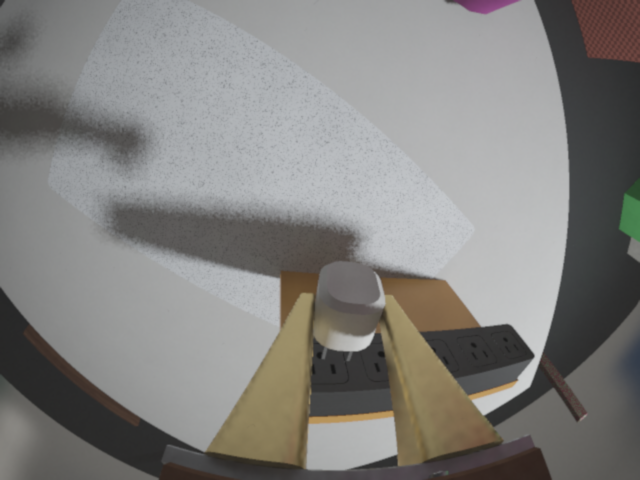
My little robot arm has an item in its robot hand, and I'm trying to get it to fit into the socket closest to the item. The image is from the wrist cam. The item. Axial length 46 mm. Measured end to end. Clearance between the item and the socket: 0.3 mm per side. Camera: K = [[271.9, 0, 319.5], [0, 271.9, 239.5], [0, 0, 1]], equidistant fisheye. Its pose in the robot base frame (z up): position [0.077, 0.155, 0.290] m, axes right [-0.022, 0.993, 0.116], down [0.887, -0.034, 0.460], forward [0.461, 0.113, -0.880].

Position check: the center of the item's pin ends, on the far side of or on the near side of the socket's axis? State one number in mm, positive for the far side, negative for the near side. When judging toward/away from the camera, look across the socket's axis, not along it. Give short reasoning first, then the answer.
Leading end at [335, 348], socket at [321, 362]
Gap along the axis ≈ 26.2 mm
Pushed straight in, it lands at [326, 375]
Its miss has a component of 11.5 px to the near side
Scale that way ≈ 1.27 px/mm
Offset = 11.5 / 1.27 = 9.1 mm
Answer: -9.1
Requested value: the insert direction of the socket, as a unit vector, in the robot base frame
[0.99, -0.14, 0.00]
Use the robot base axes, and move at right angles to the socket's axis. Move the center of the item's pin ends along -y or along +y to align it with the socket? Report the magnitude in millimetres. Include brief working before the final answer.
Move right ≈ -4.8 mm, along [0.13, 0.93, 0.35]
Move to the far side ≈ 9.1 mm, along [0.05, 0.35, -0.94]
y: -4.8 × 0.93 + 9.1 × 0.35 = -1.3 mm
Answer: -y, 1.3 mm
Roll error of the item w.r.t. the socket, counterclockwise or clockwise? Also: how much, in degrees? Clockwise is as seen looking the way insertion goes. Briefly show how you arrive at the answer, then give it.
Across its leading end, its midline runs from [321, 347] to [348, 349]
Matched to the socket, that would run from [321, 348] to [348, 347]
So it's rolled about 8° clockwise
Answer: Clockwise, 8 degrees
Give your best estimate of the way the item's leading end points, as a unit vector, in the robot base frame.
[0.99, -0.11, -0.03]
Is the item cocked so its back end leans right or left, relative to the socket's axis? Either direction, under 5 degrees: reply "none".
none
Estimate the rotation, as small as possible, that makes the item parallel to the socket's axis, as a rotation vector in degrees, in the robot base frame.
[0, -2, -2]
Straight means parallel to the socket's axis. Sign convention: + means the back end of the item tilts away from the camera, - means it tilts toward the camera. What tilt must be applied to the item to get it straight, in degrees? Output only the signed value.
+2
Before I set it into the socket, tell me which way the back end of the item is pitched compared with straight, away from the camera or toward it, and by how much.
Toward the camera by 2°
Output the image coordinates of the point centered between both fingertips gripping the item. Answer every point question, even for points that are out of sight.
[346, 301]
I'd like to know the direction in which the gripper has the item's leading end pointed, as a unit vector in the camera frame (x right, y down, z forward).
[-0.13, 0.87, 0.47]
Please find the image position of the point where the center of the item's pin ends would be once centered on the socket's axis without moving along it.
[330, 334]
